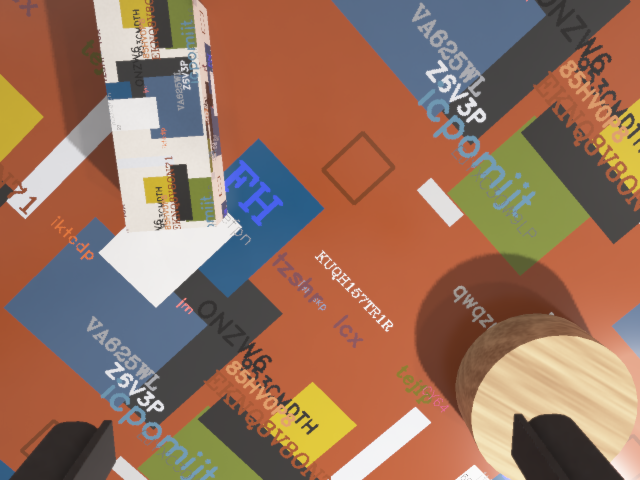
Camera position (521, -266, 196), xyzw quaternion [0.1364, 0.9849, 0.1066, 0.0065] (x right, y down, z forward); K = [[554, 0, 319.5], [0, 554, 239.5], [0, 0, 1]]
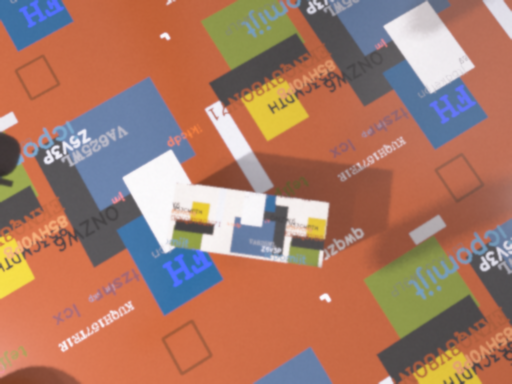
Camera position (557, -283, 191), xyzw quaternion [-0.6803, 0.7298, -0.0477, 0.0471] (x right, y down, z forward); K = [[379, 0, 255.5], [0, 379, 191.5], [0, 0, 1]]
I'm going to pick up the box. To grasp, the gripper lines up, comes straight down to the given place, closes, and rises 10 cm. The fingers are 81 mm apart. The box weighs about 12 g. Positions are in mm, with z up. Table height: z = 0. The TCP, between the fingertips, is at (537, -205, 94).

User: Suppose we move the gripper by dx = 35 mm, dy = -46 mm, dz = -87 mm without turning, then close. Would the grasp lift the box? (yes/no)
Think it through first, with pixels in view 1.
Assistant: Open fingertips: (59, 206) and (296, 203)
Their height above the table: 7 mm
Way in: clear.
The fingers overlap it by 17 mm from their tips.
Width at the pads: 28 mm
Once gripped, the pads press on it head-on.
Weight: about 12 g
Center of mass: (167, 118), 30 mm horizontally from the middle of where it's gripped
The pads can hold that.
Answer: yes
